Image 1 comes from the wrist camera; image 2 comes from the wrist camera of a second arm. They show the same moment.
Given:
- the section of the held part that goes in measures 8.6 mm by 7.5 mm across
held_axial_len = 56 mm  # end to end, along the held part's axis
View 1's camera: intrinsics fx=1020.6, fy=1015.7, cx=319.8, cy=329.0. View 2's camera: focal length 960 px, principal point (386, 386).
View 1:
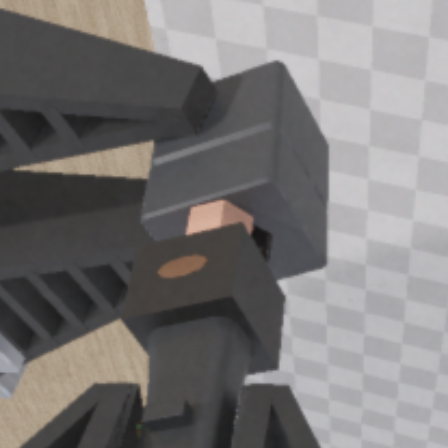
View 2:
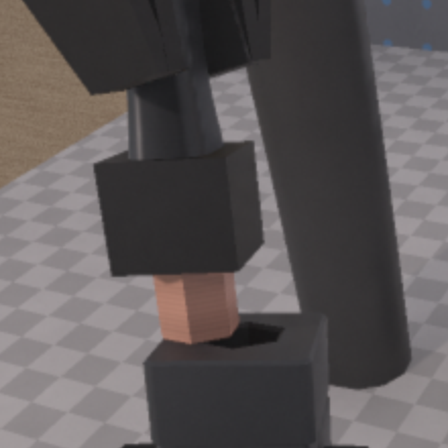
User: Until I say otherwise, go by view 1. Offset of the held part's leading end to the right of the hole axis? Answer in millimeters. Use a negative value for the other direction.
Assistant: -2
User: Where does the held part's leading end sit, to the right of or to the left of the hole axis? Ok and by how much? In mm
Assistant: 2 mm left
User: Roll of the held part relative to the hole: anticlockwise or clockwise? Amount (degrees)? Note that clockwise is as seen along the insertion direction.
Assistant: 3° clockwise
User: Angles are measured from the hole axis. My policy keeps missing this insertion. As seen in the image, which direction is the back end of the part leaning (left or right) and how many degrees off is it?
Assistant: Left, 2 degrees
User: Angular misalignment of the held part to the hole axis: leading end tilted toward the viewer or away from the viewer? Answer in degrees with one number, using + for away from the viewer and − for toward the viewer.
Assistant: +1
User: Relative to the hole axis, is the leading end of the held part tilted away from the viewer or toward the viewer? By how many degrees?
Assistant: 1° away
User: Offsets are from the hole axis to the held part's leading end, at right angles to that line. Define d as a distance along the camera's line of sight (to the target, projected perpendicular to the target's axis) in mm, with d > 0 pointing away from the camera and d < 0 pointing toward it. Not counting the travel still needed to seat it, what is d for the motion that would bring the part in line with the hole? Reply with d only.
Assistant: 4
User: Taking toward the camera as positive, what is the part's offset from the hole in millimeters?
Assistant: 4 mm
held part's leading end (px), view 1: (220, 224)
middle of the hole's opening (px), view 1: (235, 244)
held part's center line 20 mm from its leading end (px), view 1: (200, 350)
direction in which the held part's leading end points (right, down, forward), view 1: [0.05, -0.76, 0.64]
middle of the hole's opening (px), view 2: (241, 334)
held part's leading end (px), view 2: (201, 331)
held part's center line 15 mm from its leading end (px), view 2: (183, 193)
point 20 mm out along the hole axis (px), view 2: (227, 145)
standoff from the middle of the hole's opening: 0 mm
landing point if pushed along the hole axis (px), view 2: (201, 334)
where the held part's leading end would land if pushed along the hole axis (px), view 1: (221, 222)
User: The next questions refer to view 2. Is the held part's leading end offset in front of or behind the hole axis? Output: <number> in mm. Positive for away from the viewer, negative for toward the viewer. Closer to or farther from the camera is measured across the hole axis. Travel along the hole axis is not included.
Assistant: +1
